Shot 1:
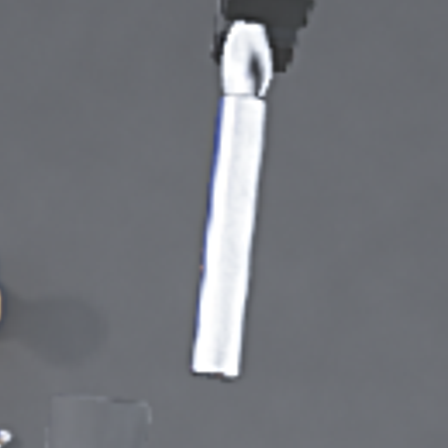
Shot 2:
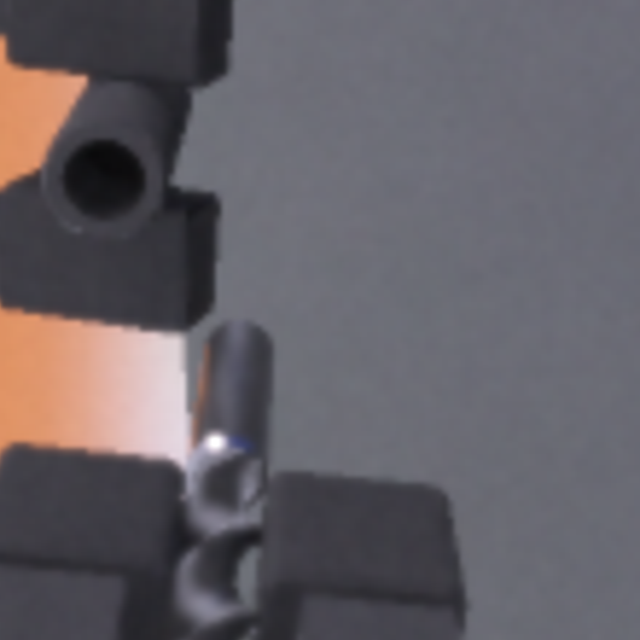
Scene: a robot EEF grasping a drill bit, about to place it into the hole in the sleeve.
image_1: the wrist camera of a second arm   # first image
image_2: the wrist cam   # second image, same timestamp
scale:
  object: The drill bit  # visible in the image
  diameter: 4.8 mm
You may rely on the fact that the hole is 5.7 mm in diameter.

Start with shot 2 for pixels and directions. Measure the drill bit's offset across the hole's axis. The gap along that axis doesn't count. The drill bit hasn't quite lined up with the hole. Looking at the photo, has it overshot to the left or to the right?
It has overshot to the right.
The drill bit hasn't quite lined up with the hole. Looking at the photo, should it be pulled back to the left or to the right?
It should be pulled back to the left.
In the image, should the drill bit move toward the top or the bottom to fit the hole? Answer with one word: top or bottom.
top
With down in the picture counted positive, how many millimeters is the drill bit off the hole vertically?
11.5 mm
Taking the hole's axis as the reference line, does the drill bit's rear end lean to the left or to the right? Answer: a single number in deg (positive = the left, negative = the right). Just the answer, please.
0
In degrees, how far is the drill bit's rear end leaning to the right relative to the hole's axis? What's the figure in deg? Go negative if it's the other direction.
0
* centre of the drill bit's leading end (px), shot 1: [214, 378]
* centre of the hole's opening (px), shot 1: [101, 397]
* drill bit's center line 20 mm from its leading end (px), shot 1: [235, 170]
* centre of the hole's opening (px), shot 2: [104, 180]
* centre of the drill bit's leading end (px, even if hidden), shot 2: [239, 351]
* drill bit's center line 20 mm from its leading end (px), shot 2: [230, 441]
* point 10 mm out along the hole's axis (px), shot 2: [90, 210]
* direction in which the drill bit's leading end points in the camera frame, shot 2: [-0.07, -0.31, 0.95]
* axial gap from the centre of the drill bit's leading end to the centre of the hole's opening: 3.3 mm
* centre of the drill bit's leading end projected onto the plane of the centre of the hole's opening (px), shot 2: [240, 338]
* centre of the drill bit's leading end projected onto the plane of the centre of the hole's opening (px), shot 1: [210, 412]
